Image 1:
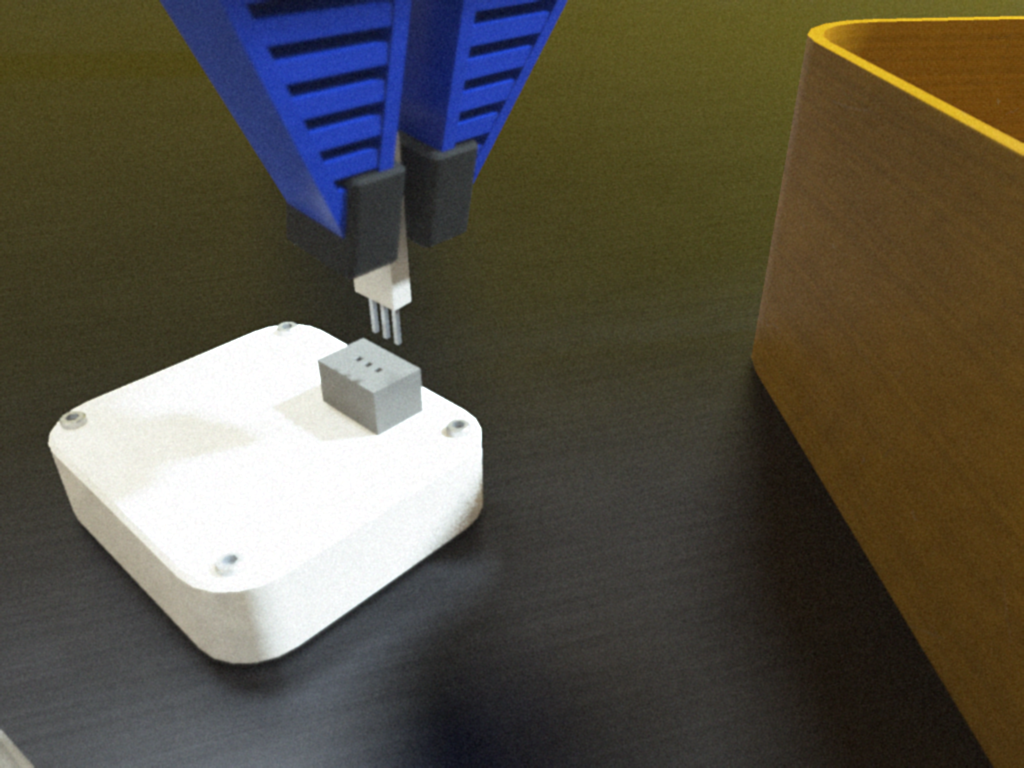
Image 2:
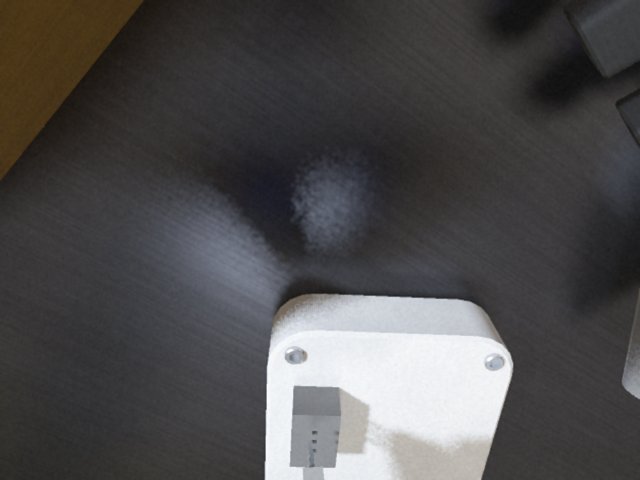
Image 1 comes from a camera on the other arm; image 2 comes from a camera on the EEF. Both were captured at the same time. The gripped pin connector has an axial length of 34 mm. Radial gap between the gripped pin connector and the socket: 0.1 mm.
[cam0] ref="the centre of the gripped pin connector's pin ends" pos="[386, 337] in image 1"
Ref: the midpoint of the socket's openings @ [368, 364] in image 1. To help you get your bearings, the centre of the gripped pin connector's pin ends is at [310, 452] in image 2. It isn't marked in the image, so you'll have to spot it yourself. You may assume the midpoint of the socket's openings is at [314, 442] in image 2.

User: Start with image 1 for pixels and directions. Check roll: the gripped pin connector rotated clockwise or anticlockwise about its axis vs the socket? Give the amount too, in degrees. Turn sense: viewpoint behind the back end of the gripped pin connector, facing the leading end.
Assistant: 3.6° anticlockwise

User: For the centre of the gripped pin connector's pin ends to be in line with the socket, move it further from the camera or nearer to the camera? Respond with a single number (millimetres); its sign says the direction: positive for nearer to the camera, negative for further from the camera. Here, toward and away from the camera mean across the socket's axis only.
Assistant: -3

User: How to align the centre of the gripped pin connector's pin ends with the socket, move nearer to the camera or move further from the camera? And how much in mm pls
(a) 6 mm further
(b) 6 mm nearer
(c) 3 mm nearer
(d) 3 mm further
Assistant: d

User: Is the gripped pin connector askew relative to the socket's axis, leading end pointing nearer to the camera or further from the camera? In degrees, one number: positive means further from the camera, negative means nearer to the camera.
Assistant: 5.2

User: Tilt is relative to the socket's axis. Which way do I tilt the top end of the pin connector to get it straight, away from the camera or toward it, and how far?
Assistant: Away from the camera, 5.2 degrees

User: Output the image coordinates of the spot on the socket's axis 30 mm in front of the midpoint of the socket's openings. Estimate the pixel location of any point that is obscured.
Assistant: [348, 189]

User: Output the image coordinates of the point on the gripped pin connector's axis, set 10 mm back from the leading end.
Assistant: [381, 283]

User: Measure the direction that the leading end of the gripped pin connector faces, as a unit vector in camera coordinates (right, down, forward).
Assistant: [-0.01, 0.79, 0.62]

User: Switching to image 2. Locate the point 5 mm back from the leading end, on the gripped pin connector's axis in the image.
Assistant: [312, 473]

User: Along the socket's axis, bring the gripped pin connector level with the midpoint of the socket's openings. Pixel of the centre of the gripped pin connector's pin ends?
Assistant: [310, 426]

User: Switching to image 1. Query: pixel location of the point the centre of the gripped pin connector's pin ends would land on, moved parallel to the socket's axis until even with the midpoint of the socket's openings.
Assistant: [390, 370]

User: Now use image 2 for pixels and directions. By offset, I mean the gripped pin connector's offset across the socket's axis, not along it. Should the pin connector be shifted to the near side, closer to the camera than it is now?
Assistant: No

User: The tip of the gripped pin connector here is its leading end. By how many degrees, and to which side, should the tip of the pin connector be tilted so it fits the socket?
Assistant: 3.4° to the right
